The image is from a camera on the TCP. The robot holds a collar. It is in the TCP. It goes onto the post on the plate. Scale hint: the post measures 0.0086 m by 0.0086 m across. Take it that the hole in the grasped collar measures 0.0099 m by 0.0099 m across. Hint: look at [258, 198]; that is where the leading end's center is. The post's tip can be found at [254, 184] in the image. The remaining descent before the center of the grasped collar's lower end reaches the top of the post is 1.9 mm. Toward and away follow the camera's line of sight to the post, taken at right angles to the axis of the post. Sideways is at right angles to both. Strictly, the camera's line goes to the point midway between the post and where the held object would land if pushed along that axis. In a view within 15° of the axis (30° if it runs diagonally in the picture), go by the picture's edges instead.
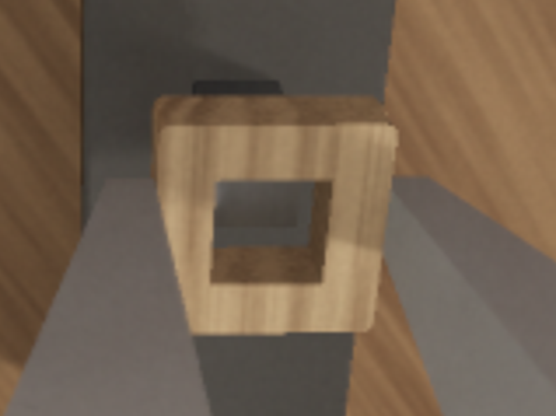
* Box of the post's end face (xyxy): [205, 140, 304, 227]
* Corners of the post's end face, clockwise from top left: [209, 141], [304, 140], [297, 226], [205, 227]
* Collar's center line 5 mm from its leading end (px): [266, 221]
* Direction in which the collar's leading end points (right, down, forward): [-0.01, -0.48, 0.88]
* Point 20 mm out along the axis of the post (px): [287, 287]
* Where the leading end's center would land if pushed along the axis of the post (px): [255, 189]
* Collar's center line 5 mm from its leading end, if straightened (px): [266, 221]
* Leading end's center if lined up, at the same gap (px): [257, 193]
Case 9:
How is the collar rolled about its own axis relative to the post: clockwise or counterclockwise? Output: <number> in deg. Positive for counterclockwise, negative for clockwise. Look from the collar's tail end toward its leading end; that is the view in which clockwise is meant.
0.0
